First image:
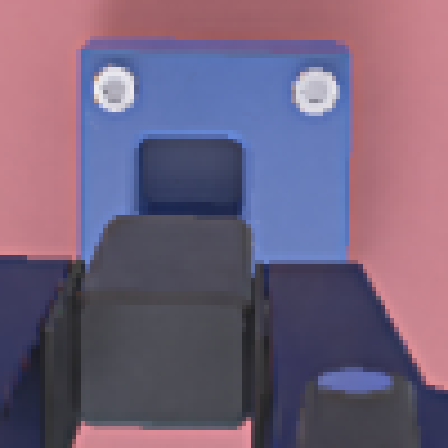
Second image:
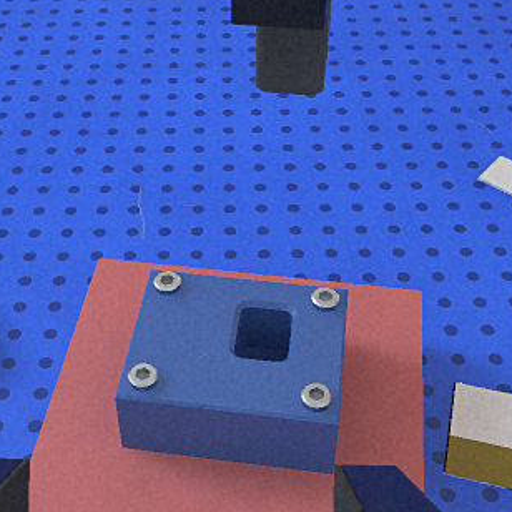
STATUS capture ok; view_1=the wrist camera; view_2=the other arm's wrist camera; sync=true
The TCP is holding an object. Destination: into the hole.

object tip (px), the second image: (291, 72)
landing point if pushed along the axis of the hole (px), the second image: (278, 336)
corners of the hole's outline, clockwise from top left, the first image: (136, 137), (244, 139), (242, 224), (135, 222)
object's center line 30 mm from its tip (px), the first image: (163, 351)
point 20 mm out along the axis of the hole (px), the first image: (184, 206)
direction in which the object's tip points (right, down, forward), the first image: [0.02, 0.03, 1.00]
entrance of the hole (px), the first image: (189, 180)
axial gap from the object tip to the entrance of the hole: 7.5 cm
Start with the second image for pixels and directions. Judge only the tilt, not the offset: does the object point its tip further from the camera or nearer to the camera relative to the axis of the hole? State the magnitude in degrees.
0°
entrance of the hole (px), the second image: (263, 330)
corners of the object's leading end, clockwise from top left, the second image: (267, 50), (322, 54), (317, 96), (259, 91)
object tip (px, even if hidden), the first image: (178, 271)
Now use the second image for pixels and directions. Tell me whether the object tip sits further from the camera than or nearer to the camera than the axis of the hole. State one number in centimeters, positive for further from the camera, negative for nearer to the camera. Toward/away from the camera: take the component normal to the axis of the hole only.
-0.2
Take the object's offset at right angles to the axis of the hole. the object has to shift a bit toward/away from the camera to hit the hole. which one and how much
away, 2 mm
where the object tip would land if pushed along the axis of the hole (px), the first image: (199, 156)
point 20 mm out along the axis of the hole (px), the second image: (265, 272)
